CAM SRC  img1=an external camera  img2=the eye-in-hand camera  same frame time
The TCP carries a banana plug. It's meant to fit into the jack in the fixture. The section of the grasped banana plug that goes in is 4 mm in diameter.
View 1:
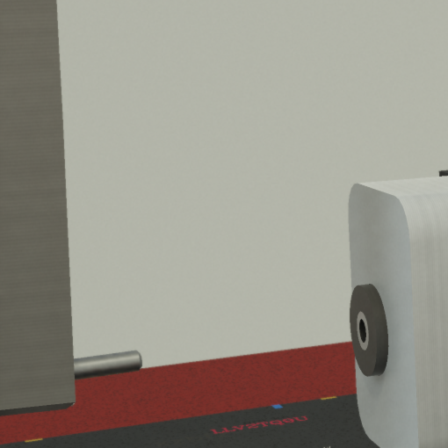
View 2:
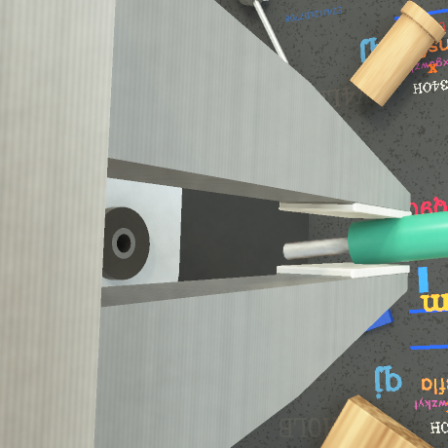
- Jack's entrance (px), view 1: (362, 330)
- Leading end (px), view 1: (140, 360)
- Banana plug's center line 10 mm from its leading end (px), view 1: (88, 367)
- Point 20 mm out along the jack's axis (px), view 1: (264, 342)
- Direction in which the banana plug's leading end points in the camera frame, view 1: [0.91, -0.10, 0.40]
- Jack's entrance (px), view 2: (123, 243)
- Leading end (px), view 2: (285, 251)
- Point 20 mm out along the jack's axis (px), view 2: (194, 242)
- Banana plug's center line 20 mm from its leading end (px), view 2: (365, 243)
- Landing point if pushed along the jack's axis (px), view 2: (127, 253)
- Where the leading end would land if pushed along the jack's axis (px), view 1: (359, 335)

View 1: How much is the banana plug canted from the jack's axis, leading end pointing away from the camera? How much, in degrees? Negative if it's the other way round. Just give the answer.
5

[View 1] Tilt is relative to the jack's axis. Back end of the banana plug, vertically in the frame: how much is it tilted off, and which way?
2°, down

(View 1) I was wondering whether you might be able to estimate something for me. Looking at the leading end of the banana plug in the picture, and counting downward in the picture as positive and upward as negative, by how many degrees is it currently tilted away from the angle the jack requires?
-2°

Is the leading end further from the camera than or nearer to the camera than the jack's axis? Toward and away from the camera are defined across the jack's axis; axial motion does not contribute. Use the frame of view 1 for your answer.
Further

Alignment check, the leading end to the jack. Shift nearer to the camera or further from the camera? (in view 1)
Nearer

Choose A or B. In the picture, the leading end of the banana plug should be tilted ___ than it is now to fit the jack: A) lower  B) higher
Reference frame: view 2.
B

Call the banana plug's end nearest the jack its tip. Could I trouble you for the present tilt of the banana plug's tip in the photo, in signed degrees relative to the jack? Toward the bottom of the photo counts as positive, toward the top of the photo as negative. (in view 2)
+5°

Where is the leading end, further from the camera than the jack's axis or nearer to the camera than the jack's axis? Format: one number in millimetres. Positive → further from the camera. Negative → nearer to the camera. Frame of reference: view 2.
1

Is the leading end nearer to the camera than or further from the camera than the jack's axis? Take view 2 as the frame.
Further
